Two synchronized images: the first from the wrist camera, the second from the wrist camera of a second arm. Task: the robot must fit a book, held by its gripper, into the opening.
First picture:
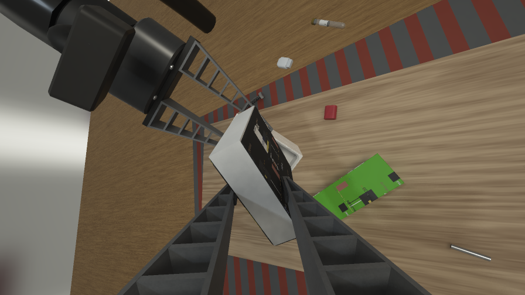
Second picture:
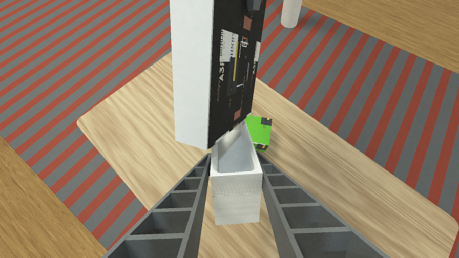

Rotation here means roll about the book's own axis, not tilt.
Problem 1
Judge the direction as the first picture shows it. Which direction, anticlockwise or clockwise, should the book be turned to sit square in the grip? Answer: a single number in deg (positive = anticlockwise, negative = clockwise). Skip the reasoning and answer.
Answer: -28
